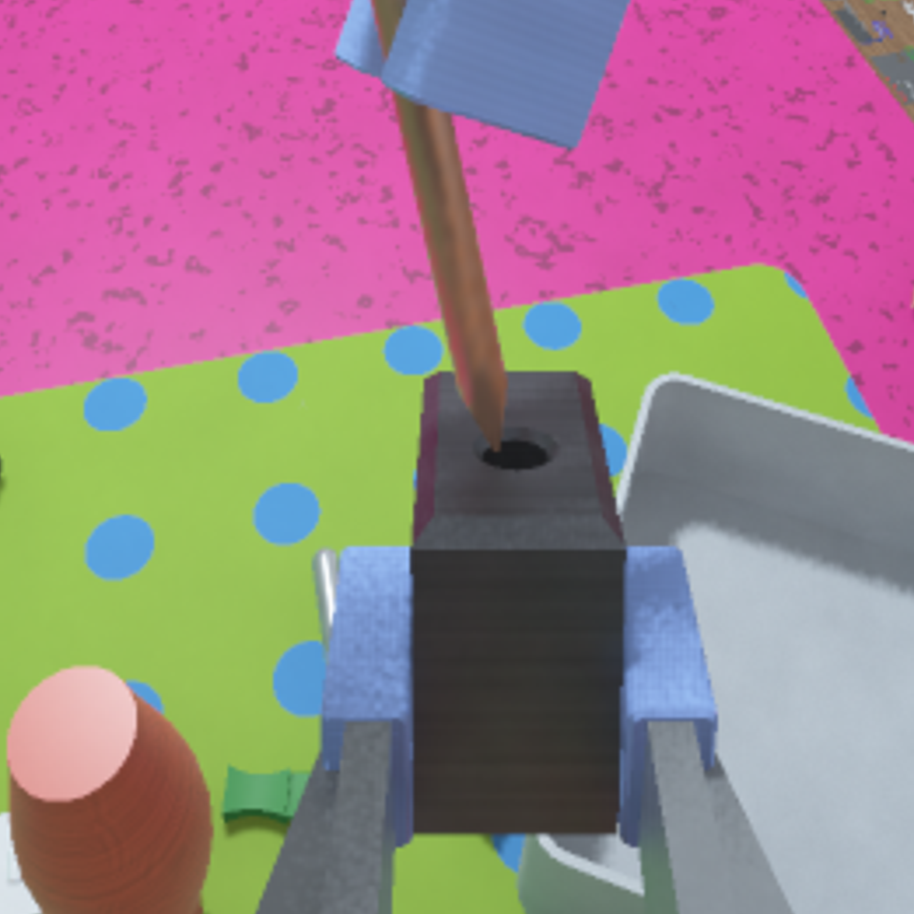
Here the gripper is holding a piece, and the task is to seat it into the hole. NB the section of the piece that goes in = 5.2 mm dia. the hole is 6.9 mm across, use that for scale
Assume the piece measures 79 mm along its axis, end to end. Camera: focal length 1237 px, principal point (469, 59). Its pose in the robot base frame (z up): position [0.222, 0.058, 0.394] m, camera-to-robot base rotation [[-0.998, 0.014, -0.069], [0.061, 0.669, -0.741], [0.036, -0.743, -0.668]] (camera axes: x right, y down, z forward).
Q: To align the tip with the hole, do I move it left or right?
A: Right

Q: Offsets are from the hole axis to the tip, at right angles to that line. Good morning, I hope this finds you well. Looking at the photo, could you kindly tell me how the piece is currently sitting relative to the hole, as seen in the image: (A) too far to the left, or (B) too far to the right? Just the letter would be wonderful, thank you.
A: A

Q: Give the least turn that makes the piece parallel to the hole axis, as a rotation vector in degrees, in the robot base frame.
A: [5, -10, -6]

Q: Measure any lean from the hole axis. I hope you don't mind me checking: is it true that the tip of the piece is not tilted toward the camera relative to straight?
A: Yes

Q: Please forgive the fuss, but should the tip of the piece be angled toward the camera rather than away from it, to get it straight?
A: Yes

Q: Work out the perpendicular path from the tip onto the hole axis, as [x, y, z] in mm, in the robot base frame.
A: [-2.0, -0.6, -0.4]

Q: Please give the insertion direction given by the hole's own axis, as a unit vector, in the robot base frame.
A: [0.00, 0.51, -0.86]

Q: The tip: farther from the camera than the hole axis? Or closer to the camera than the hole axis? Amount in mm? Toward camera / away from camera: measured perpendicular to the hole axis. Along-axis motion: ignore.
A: Closer, 0.9 mm

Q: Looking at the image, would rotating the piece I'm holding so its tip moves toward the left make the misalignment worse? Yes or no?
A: No

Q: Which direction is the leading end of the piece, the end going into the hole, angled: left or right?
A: right
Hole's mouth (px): (515, 447)
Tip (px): (496, 449)
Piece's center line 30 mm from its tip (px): (439, 187)
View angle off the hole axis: 61°
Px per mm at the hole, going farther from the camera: 4.8
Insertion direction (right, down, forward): [0.00, 0.98, 0.20]
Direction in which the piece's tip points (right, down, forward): [0.19, 0.94, 0.29]
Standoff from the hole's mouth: 0.2 mm
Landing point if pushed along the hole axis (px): (496, 451)
